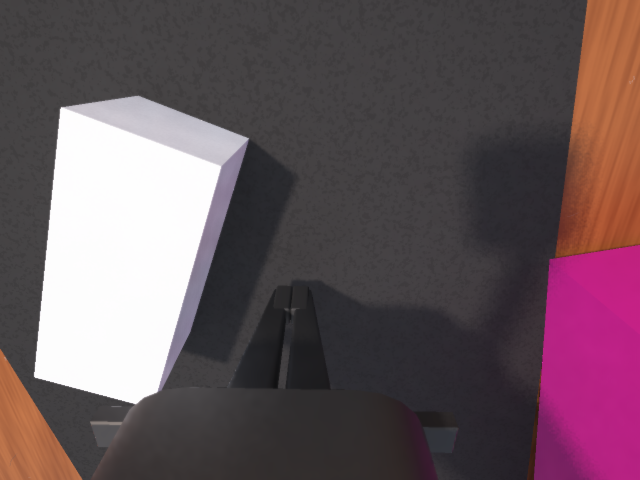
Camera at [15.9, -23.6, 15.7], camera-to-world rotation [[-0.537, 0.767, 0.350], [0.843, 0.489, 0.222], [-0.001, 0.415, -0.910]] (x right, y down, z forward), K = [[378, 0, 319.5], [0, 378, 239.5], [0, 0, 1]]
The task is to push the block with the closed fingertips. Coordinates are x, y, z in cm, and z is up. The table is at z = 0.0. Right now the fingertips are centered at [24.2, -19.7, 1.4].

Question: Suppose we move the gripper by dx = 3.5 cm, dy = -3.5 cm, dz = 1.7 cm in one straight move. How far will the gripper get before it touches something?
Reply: About 3.6 cm
